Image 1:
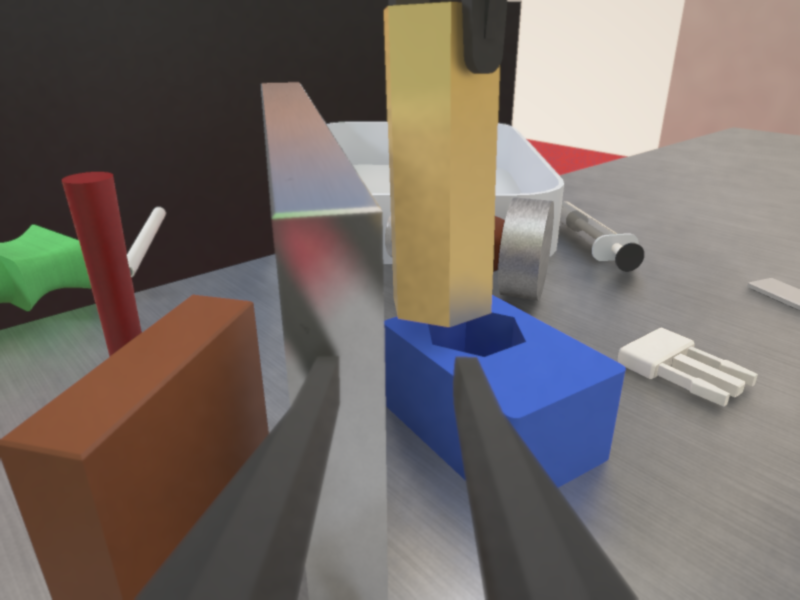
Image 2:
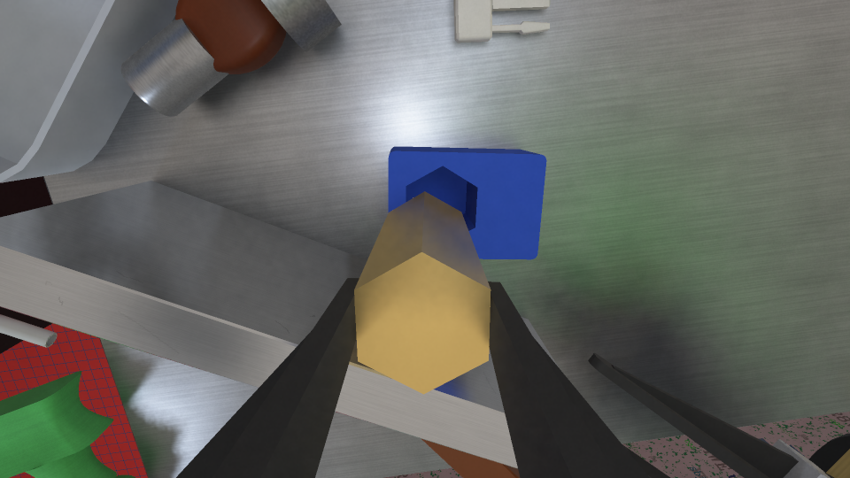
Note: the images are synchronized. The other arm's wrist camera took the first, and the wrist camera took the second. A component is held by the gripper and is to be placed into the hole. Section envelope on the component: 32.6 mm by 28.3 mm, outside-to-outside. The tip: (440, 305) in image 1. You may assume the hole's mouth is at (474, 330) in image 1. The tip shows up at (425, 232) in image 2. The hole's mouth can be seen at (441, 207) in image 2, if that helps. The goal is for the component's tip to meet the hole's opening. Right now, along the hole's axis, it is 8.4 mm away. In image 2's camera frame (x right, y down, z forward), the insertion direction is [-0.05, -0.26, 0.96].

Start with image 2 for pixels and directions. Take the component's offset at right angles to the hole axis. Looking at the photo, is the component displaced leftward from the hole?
Yes
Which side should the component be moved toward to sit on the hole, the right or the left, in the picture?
right
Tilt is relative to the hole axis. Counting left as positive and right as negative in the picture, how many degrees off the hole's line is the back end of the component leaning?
3°
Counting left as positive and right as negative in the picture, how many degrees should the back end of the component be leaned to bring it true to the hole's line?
-3°
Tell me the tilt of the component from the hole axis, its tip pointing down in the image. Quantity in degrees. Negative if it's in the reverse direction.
0
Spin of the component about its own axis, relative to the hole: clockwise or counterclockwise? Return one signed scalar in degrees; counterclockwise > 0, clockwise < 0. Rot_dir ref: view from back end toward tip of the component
2
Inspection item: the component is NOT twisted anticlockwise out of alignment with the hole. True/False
False
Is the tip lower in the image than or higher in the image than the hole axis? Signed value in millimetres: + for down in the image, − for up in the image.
8.5
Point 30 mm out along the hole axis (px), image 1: (480, 240)
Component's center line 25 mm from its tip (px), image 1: (440, 227)
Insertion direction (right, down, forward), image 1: [0.00, 0.90, 0.43]
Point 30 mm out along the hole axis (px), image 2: (448, 223)
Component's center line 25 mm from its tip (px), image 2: (424, 250)
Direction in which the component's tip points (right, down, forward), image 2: [0.01, -0.25, 0.97]
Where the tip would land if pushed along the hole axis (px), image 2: (424, 227)
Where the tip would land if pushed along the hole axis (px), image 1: (440, 328)
